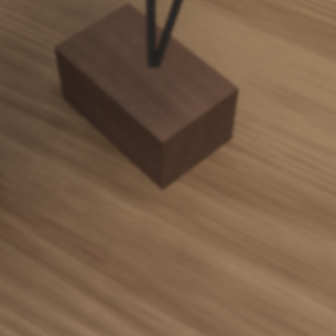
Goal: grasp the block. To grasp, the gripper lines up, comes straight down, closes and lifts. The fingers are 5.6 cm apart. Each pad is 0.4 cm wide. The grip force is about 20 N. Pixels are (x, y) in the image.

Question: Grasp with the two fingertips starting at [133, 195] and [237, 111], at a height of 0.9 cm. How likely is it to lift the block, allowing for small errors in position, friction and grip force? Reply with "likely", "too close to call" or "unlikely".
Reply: too close to call
